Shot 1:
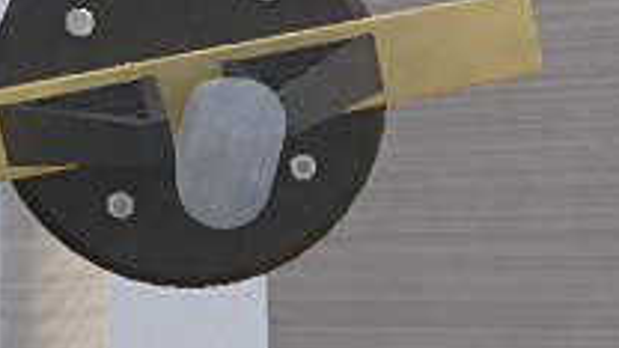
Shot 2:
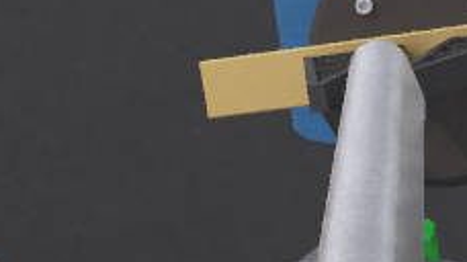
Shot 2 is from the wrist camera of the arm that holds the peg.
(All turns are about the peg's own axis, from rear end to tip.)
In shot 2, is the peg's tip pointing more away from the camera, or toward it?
away
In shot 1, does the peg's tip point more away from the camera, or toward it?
toward
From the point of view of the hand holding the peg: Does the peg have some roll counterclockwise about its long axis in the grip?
yes
